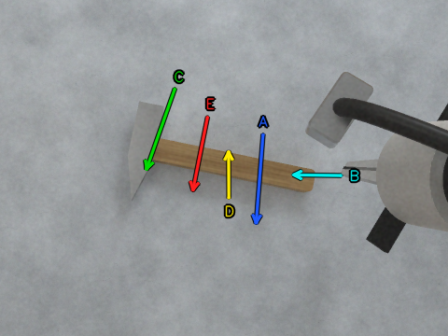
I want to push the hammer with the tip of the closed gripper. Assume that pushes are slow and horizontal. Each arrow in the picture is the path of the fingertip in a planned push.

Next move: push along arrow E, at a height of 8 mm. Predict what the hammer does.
It slides, and turns clockwise by about 40° (seen from above).
